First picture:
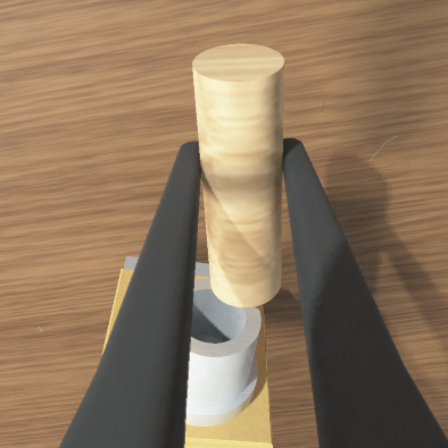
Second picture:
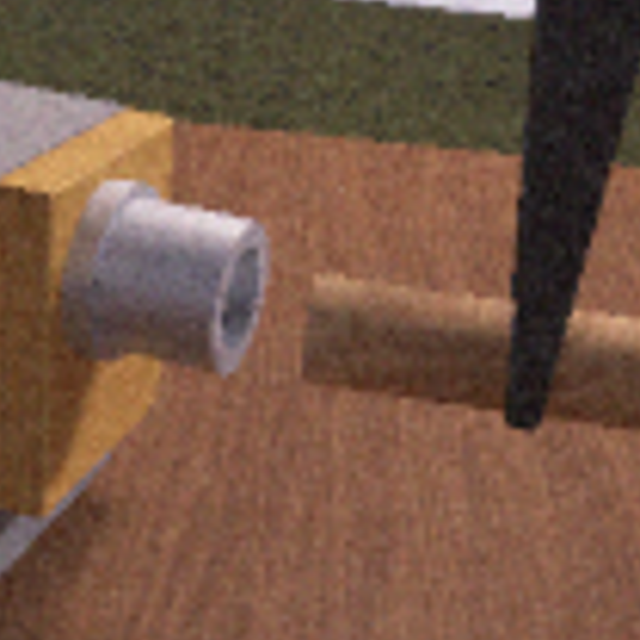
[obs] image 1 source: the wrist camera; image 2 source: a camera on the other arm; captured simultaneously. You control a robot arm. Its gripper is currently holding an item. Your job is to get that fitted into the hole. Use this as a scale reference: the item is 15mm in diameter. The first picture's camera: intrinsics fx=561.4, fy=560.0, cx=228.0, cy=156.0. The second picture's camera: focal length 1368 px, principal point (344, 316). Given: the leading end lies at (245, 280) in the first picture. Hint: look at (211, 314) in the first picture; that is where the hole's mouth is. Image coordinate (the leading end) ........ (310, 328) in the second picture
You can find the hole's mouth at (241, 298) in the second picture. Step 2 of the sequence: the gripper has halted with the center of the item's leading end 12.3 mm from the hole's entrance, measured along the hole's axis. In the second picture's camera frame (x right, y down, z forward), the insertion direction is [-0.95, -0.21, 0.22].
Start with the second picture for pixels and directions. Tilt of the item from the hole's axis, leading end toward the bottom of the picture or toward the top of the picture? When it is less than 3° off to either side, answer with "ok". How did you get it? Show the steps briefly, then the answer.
Leading end at (310, 328)
30 mm back along its center line: (526, 359)
If it were straight, that would be at (523, 376)
The difference has a component of 16.9 px toward the top of the picture
At about 7.47 px/mm, that's 16.9 / 7.47 = 2.3 mm
Its rear end leans asin(2.3 / 30) = 4° that way, so its leading end points toward the bottom of the picture
Answer: Down

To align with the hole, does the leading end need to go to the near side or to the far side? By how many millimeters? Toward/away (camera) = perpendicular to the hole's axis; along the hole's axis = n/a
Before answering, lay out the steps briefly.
The second picture: leading end at (310, 328), hole at (241, 298)
The first picture: leading end at (245, 280), hole at (211, 314)
Let g be the gap along the axis, d the offset away from the second picture's camera, and s the offset downward in the second picture
s ≈ 1.9 mm
In the second picture it looks 10.1 mm out along the axis: 0.96 g + 0.29 d = 10.1
In the first picture it looks 6.0 mm across the axis (right is positive): -0.94 d + 0.33 s = 6.0
Solving: g = 12.2 mm, d = -5.7 mm
Answer: 5.7 mm to the far side

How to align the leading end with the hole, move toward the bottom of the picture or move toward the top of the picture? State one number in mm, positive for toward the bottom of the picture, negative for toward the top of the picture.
-1.9

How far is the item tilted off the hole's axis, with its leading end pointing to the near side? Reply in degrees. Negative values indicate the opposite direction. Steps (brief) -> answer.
If it were straight, the item would be seen about 76° from end-on
It's seen about 85° from end-on
Its rear end leans 85 - 76 = 9° to the far side, so its leading end points to the near side
Answer: 9
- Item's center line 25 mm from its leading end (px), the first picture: (242, 185)
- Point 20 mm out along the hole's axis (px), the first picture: (222, 248)
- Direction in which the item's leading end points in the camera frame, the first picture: [0.04, 0.83, 0.55]
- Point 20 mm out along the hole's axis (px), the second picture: (374, 328)
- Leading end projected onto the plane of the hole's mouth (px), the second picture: (227, 309)
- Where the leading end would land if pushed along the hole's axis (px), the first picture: (238, 319)
